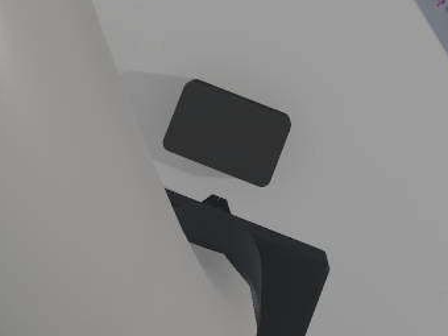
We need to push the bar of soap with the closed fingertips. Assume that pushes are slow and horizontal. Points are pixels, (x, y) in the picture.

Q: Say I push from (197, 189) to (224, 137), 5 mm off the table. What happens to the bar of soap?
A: It slides along with almost no turn.
